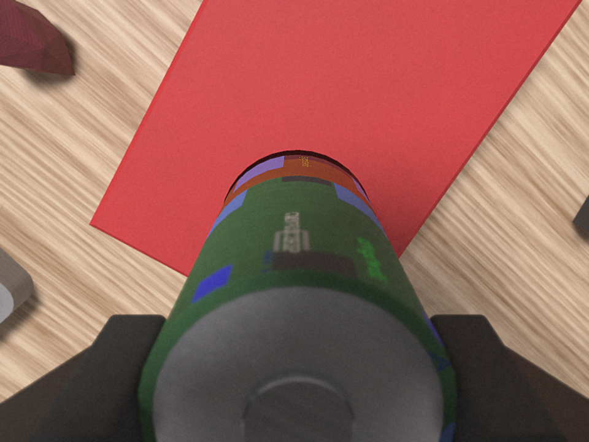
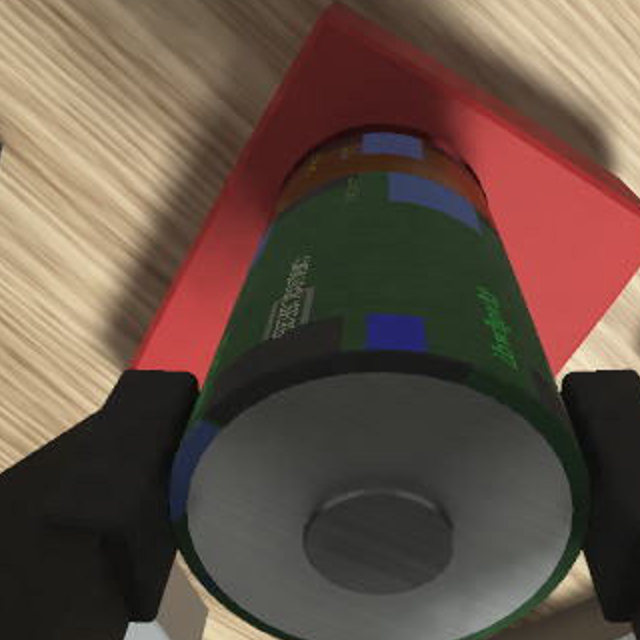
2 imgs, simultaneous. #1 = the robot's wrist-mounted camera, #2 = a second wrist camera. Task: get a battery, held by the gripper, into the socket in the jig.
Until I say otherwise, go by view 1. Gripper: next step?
It's lined up and straight, so slide it straight in.
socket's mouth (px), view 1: (296, 225)
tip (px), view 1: (296, 231)
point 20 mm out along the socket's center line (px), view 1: (296, 258)
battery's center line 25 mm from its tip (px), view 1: (297, 278)
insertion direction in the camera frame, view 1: [0.00, -0.30, 0.95]
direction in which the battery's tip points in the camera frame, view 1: [0.00, -0.30, 0.95]
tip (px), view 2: (381, 241)
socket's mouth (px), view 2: (381, 231)
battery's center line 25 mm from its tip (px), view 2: (381, 319)
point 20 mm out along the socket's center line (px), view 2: (381, 286)
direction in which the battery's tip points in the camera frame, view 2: [0.00, -0.37, 0.93]
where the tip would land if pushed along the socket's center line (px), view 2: (381, 231)
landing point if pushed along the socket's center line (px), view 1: (296, 225)
